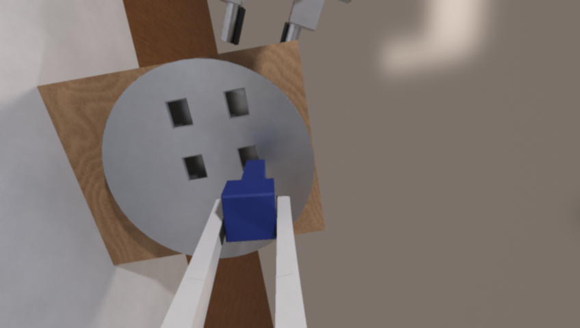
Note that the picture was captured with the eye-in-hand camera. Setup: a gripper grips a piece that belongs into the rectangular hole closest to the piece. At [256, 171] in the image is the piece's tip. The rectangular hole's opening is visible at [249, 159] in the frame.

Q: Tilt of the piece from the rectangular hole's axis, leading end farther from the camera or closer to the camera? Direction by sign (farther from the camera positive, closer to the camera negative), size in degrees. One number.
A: 1

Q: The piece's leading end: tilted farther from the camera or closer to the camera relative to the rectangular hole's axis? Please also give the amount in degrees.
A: 1 degree farther

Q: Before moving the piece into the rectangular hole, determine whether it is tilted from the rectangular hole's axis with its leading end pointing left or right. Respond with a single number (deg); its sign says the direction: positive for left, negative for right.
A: 2

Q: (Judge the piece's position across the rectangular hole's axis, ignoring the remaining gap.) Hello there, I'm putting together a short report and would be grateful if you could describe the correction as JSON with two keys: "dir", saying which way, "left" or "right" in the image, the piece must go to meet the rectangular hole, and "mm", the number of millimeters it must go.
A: {"dir": "left", "mm": 8.4}

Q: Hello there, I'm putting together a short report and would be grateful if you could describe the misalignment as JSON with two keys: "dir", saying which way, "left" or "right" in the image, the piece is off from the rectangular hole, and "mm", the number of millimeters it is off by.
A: {"dir": "right", "mm": 8.4}
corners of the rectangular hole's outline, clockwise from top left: [237, 149], [255, 146], [260, 168], [242, 171]
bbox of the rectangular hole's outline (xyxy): [237, 146, 260, 171]
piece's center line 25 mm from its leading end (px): [254, 183]
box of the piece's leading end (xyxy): [246, 159, 266, 183]
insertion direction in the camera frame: [-0.04, -0.29, 0.96]
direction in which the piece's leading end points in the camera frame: [-0.07, -0.29, 0.96]

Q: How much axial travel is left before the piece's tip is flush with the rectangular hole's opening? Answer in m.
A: Hard to tell at this size: probably 0.0090 to 0.0330 m. A closer look would help.
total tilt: 2 degrees
